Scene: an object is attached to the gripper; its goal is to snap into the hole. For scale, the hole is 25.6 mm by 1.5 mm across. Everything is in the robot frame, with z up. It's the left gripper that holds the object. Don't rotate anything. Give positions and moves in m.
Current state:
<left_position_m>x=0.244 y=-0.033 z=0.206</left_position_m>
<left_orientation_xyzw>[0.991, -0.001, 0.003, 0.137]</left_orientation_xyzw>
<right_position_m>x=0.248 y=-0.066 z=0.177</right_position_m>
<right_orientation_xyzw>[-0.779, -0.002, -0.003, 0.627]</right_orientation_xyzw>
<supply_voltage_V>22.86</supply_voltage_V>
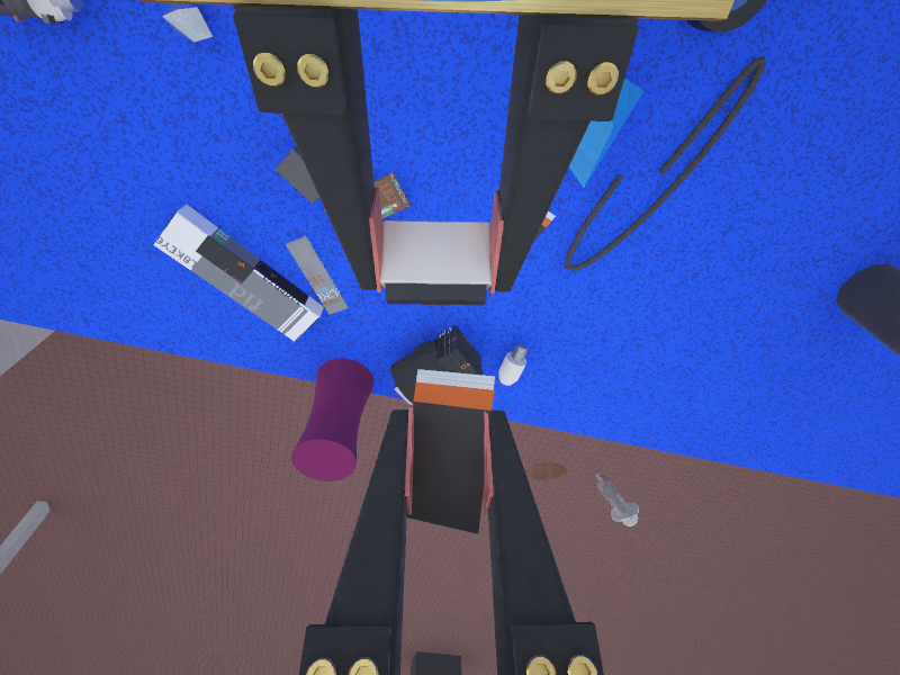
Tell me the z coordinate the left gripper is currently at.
0.206
